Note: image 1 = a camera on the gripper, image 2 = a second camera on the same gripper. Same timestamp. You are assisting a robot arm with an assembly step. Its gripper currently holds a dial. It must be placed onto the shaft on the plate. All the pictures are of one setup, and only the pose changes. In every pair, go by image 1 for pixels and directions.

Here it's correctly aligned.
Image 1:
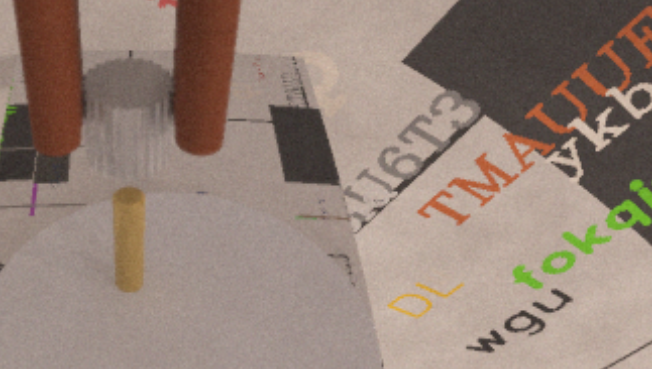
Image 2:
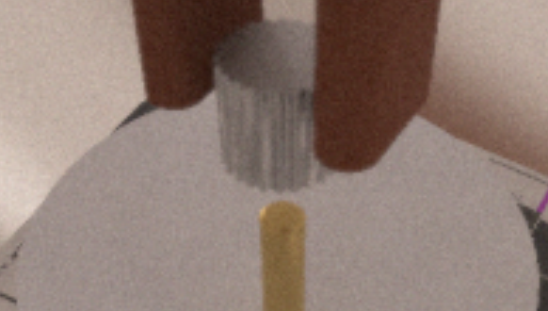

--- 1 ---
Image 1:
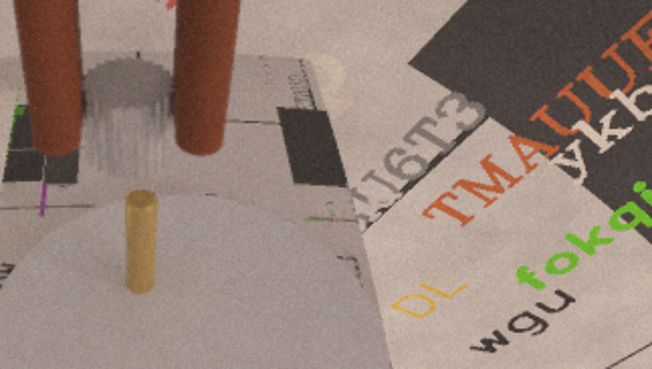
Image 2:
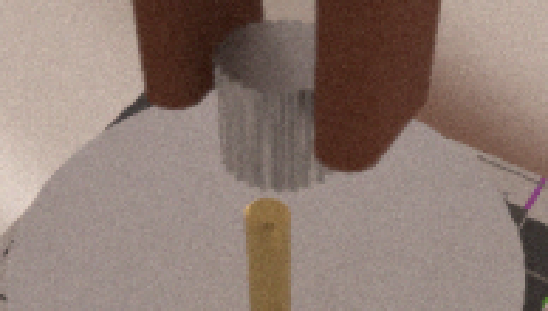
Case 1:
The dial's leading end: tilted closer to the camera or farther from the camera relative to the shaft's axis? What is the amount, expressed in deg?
0.1 deg closer

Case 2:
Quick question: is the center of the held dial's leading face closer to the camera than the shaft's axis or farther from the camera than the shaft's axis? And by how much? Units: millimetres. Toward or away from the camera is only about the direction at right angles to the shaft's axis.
0.1 mm farther

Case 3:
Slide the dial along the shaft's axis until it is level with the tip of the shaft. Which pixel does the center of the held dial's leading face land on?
[128, 197]

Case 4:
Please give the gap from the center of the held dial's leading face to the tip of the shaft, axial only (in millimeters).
11.3
